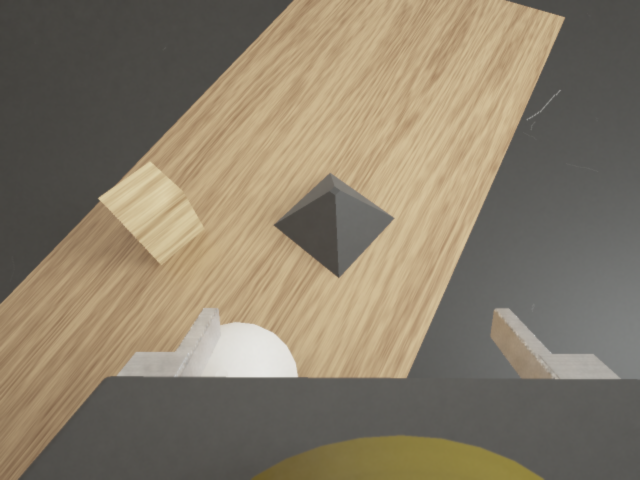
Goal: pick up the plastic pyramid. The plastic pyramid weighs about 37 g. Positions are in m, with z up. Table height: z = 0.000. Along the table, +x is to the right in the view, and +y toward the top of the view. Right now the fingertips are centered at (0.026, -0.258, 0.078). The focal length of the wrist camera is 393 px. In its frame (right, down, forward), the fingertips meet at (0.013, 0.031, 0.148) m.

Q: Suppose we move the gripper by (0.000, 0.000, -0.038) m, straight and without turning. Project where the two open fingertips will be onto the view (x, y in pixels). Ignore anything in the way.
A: (240, 344) and (460, 345)

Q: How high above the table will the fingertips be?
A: 0.040 m

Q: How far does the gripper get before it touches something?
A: About 0.019 m

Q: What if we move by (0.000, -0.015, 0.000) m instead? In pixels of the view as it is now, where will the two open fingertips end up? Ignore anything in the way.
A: (215, 363) and (500, 365)

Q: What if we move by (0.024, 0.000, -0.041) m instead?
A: (292, 345) and (510, 346)

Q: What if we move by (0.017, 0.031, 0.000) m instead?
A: (270, 248) and (518, 248)

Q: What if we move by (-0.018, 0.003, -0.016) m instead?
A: (187, 325) and (432, 326)

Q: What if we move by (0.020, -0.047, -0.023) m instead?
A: (274, 461) and (549, 464)

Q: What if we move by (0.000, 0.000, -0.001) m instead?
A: (221, 322) and (490, 323)
